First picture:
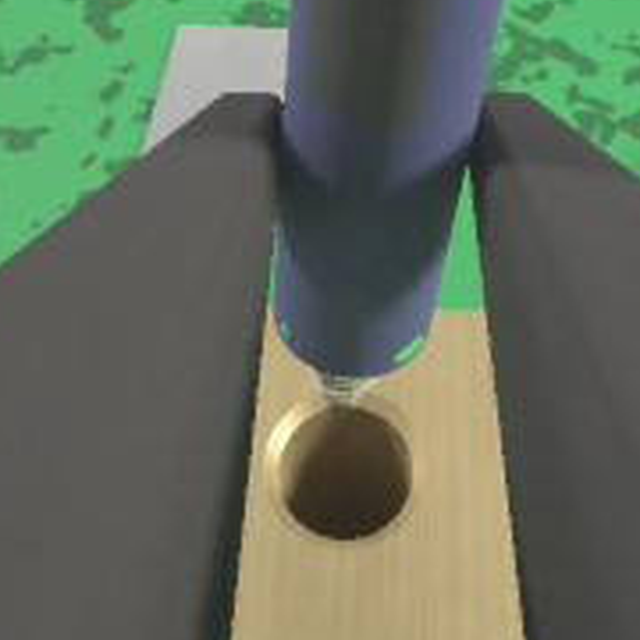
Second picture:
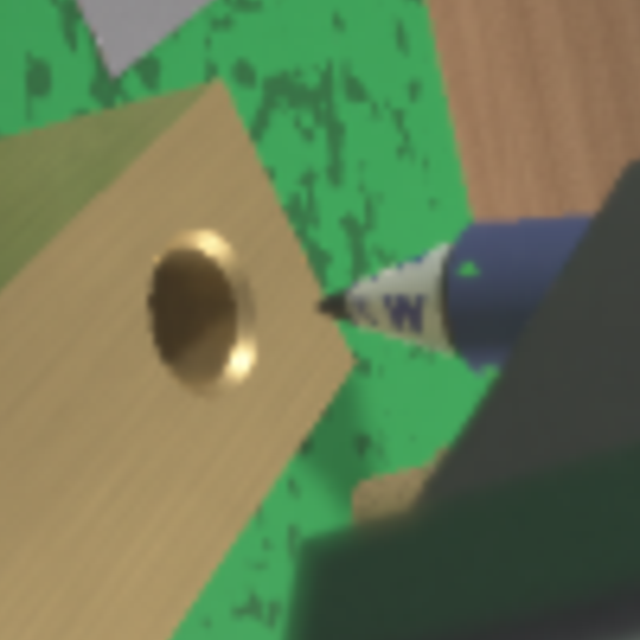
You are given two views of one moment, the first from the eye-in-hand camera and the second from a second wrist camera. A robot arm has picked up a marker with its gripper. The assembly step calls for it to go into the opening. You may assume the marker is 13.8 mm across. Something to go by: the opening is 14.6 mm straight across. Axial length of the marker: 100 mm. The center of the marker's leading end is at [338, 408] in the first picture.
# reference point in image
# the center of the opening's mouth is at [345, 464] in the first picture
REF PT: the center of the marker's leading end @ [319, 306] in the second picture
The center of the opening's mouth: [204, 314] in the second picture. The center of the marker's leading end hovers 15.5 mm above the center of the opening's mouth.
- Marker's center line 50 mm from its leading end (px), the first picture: [393, 14]
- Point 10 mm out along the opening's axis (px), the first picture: [342, 417]
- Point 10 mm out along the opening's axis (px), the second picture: [282, 302]
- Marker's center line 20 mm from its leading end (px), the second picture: [513, 296]
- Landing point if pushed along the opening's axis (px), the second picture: [195, 324]
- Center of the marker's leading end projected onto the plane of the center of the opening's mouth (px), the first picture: [342, 482]
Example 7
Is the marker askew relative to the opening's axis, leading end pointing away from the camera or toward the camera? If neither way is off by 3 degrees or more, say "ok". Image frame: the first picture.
ok
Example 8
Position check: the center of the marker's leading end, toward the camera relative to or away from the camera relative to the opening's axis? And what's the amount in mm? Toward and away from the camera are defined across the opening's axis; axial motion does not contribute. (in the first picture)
Toward, 1.9 mm
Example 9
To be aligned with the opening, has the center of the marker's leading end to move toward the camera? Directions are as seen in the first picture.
No
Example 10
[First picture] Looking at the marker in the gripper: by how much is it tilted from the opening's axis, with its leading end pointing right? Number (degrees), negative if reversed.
-6
